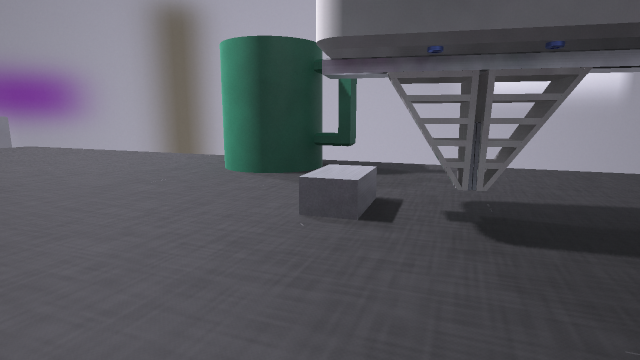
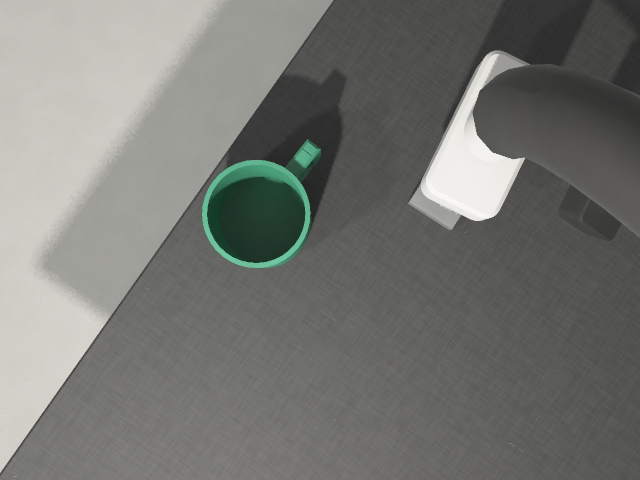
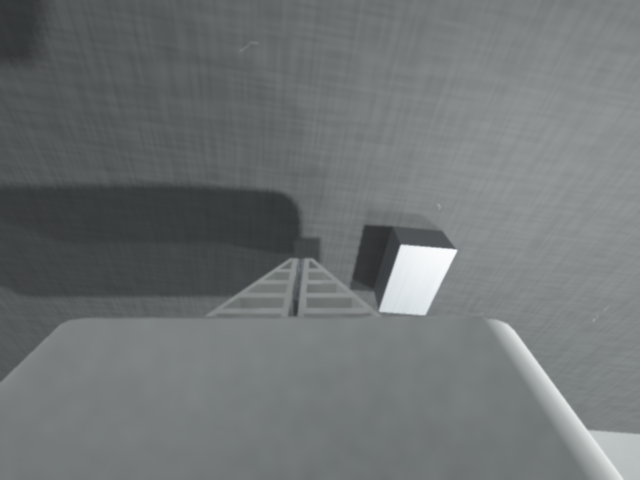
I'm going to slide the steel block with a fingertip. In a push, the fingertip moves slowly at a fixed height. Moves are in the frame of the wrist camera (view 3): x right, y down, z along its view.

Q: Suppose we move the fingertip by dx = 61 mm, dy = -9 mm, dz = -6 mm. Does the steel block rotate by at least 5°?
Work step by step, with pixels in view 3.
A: The push goes from (302, 268) to (443, 250).
In view 3, it goes mostly right.
The center of mass is at (409, 272). Projected to the push's height, it's at (411, 277).
The push's line passes above the center of mass.
Pushing right, above the center of mass, turns it clockwise.
Answer: Yes.

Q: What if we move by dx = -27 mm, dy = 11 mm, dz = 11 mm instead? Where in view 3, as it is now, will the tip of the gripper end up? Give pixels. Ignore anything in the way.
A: (249, 288)

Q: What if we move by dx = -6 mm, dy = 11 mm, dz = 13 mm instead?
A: (291, 288)

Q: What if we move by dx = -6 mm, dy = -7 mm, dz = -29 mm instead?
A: (279, 257)
